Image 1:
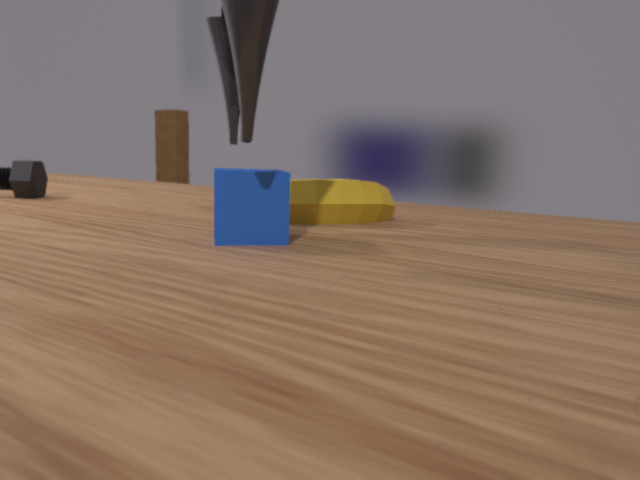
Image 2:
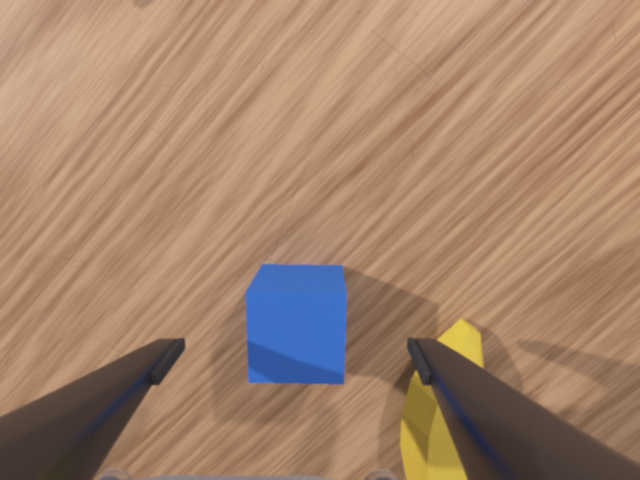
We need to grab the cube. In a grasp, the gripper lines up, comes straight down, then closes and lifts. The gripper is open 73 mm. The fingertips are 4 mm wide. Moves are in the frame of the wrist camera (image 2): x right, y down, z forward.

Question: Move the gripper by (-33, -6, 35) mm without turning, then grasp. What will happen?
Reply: A finger hits the cube on the way in.

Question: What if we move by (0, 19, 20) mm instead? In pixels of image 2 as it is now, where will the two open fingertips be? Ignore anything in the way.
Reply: (203, 379) and (393, 379)

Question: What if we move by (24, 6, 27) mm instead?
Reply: (268, 340) and (450, 340)
